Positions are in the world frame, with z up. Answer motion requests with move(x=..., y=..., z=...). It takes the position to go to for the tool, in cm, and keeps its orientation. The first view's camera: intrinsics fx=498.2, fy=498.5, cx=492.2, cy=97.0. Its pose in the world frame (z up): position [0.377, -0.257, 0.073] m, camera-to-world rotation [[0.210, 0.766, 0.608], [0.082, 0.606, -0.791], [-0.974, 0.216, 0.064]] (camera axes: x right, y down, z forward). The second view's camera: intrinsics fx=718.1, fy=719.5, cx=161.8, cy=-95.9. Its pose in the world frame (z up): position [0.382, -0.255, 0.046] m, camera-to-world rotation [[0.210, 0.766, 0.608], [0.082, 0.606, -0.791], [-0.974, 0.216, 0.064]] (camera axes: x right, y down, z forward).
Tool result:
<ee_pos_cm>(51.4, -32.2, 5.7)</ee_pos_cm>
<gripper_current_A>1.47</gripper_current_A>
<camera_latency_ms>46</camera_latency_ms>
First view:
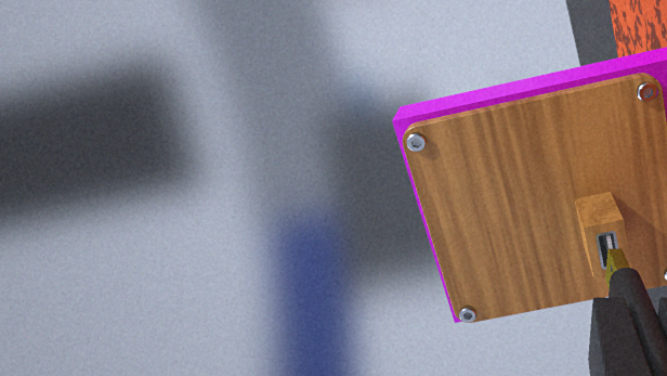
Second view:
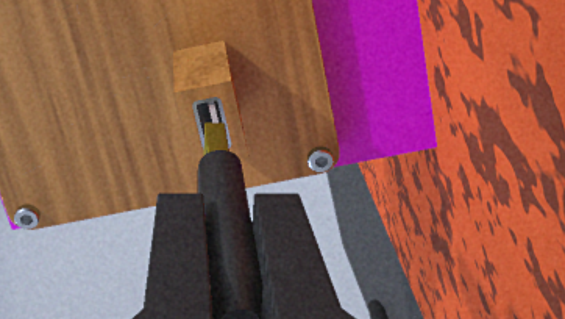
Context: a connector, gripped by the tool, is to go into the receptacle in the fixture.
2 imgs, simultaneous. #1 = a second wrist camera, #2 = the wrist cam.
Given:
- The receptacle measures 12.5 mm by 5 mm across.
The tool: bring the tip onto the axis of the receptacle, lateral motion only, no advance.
move(x=51.4, y=-32.2, z=5.7)

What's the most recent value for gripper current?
1.47 A
